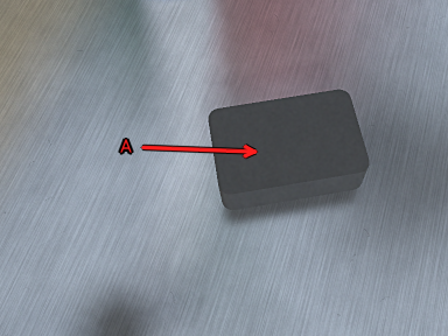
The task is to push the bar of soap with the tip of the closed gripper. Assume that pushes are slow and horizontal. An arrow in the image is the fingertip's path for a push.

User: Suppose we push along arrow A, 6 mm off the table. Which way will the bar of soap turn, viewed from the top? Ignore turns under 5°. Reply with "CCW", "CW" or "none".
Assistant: none
